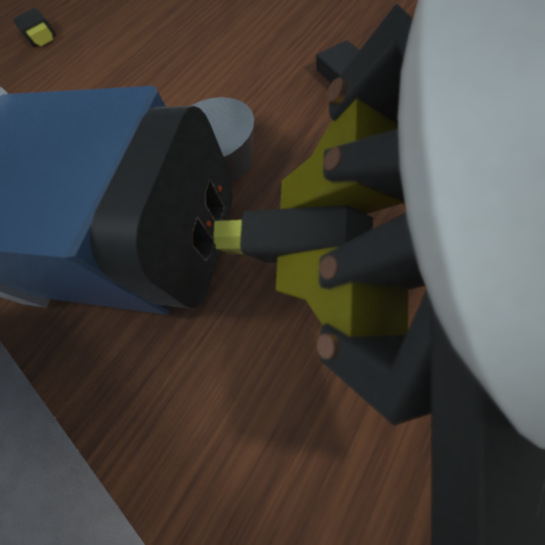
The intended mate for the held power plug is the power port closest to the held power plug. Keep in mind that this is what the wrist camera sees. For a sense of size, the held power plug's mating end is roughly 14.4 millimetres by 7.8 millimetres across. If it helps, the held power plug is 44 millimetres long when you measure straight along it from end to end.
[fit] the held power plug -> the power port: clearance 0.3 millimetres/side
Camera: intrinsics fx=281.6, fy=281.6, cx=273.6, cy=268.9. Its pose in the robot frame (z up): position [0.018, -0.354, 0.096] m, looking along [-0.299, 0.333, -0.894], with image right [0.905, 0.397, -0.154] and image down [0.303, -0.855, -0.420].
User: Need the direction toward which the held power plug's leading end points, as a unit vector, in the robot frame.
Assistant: [-0.96, -0.25, -0.14]
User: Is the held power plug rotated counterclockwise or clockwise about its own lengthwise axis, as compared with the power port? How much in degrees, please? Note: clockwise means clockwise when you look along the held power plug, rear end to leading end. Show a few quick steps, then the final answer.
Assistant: Across its leading end, its midline runs from [224, 251] to [226, 227]
Matched to the power port, that would run from [222, 250] to [227, 229]
So it's rolled about 19° counterclockwise
=> counterclockwise, 19 degrees
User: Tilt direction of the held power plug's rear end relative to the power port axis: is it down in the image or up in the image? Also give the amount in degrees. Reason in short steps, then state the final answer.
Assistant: Leading end at [225, 239]
30 mm back along its center line: [320, 237]
If it were straight, that would be at [321, 246]
The difference has a component of 8.0 px up in the image
At about 3.51 px/mm, that's 8.0 / 3.51 = 2.3 mm
Its rear end leans asin(2.3 / 30) = 4° that way, so its leading end points down in the image
=> up, 4 degrees
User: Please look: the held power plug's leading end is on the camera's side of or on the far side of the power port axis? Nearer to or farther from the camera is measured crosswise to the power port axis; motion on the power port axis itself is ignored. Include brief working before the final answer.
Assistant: Leading end at [225, 239], power port at [202, 241]
Gap along the axis ≈ 8.7 mm
Pushed straight in, it lands at [199, 237]
Its miss has a component of 3.5 px towards the camera
Scale that way ≈ 1.44 px/mm
Offset = 3.5 / 1.44 = 2.4 mm
=> camera's side
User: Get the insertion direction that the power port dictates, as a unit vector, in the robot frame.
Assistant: [-0.97, -0.24, 0.00]
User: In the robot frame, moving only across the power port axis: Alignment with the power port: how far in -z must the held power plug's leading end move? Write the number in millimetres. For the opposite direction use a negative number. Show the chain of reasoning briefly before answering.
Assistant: Move down in the image ≈ 1.2 mm, along [0.21, -0.85, -0.48]
Move away from the camera ≈ 2.4 mm, along [-0.12, 0.47, -0.88]
z: 1.2 × -0.48 + 2.4 × -0.88 = -2.7 mm
=> 2.7
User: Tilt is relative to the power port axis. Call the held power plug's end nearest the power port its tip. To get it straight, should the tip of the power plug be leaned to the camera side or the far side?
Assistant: Lean it 7° to the camera side.
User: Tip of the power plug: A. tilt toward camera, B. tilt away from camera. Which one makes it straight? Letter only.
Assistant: A
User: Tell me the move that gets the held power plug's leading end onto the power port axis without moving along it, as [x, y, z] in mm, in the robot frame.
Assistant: [0.0, 0.1, -2.7]
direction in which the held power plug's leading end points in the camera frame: [-0.94, -0.02, 0.33]
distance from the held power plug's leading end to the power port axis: 2.7 mm
